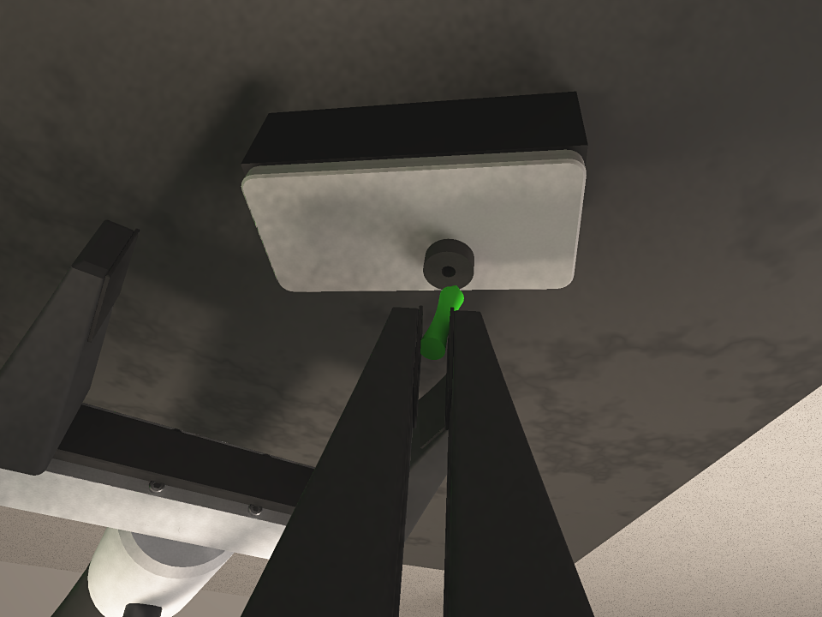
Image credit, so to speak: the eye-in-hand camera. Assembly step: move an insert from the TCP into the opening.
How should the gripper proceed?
Swing the insert's back end 9.2° to the right and 10.0° away from the viewer, pivoting on its leading end. Move the insert 3 mm to the left and 1 mm toward the viewer. Then slide it straight in.
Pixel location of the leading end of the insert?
[455, 287]
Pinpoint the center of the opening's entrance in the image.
[448, 271]
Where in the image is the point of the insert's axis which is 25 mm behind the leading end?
[435, 338]
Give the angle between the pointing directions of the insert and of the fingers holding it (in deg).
17.3°
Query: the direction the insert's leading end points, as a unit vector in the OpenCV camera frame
[0.27, -0.53, 0.80]
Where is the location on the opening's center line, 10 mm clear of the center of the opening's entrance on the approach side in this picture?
[446, 294]
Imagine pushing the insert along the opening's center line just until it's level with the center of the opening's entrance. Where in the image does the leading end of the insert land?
[456, 276]
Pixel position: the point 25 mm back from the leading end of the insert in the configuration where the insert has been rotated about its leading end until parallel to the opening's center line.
[450, 352]
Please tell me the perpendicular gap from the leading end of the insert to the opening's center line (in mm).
3 mm
